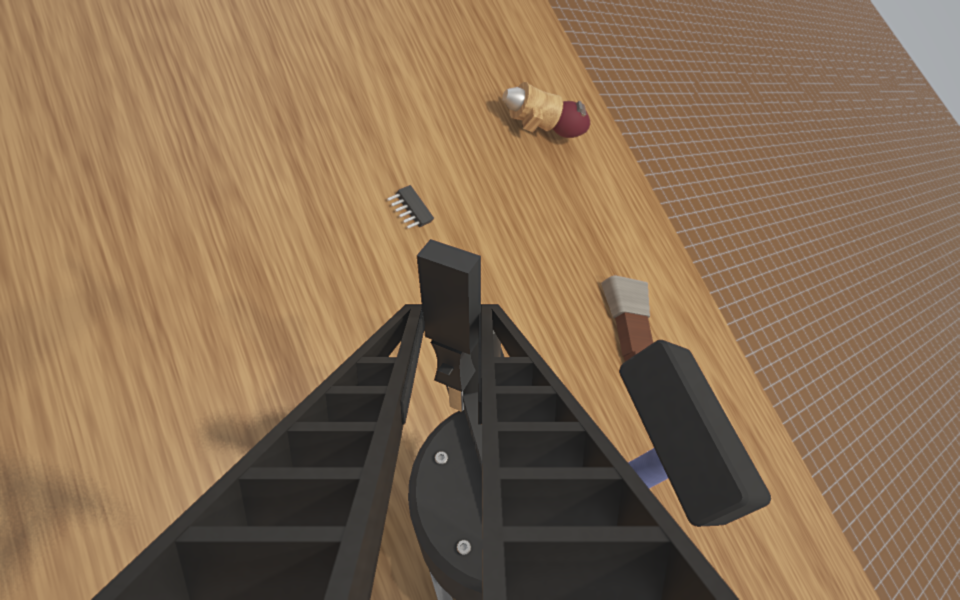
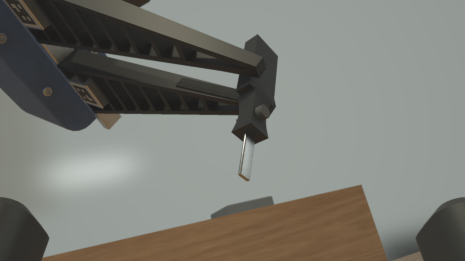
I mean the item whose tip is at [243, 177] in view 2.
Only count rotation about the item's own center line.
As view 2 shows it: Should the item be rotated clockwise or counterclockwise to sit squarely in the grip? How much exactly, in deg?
clockwise, 26 degrees
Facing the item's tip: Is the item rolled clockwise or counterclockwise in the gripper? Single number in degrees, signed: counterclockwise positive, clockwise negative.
26
